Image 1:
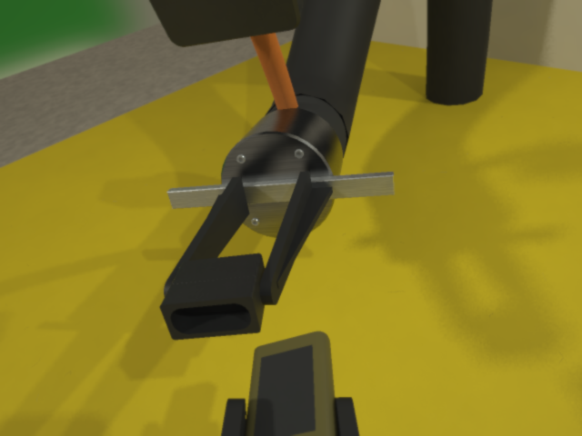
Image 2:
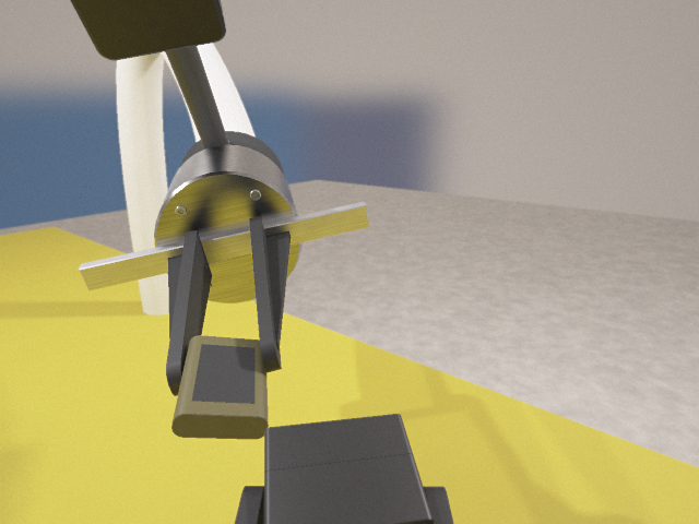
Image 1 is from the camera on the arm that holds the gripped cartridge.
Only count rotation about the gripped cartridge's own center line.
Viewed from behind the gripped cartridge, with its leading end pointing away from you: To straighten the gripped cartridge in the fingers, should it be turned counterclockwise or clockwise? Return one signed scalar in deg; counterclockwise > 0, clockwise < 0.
-21

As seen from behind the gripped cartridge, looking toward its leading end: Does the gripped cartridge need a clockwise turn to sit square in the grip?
yes
